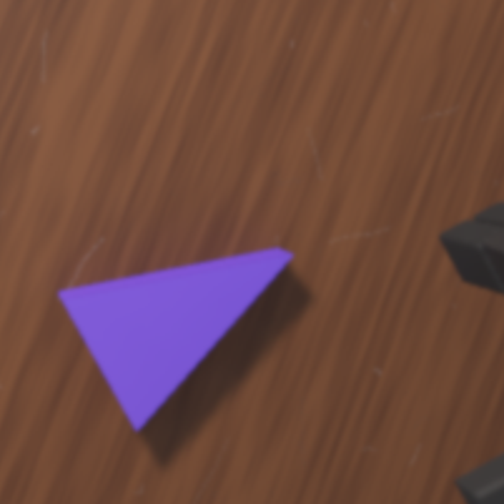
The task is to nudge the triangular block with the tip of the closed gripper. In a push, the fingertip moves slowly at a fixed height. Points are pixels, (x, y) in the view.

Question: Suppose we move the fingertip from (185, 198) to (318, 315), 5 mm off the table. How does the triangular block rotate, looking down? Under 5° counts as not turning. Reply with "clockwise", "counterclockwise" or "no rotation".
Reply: clockwise
